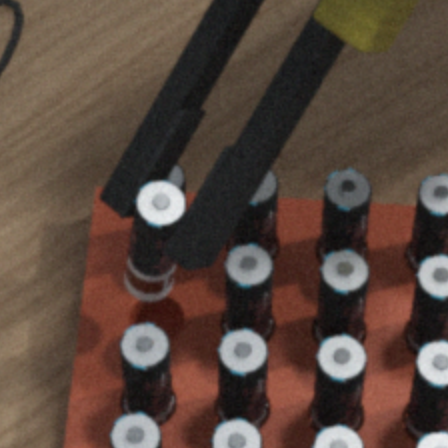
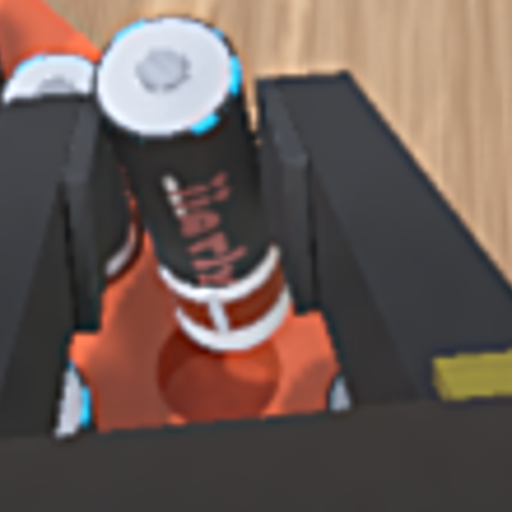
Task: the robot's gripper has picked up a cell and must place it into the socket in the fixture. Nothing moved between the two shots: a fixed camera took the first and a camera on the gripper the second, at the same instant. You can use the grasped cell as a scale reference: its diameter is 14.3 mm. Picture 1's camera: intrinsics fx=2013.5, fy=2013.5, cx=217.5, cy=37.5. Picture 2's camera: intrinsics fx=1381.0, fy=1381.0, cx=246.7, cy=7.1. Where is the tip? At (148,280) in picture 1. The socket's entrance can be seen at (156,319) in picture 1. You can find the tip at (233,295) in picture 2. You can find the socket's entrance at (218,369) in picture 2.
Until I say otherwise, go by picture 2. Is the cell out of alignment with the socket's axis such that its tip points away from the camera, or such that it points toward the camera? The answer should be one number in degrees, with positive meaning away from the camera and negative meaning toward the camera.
+1
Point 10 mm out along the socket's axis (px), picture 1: (155,303)
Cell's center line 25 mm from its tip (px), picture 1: (154,242)
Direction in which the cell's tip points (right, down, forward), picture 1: [-0.10, 0.53, 0.84]
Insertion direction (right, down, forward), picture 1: [0.00, 0.59, 0.81]
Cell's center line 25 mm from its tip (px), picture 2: (203,199)
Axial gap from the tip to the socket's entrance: 2.2 cm
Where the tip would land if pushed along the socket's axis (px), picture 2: (235,366)
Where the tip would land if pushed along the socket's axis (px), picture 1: (151,314)
